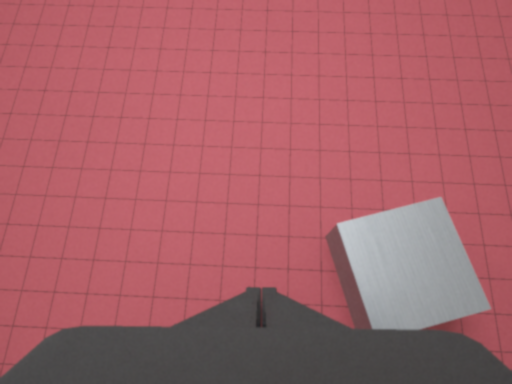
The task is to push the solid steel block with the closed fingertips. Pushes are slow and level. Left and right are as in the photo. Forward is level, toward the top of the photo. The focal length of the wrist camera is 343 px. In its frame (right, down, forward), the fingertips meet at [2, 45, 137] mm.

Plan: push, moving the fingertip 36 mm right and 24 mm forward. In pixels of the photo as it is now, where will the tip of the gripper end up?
[347, 244]

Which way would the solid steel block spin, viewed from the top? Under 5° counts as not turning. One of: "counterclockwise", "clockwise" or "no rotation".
clockwise

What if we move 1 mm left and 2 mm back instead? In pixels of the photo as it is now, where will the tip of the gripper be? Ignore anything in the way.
[258, 310]
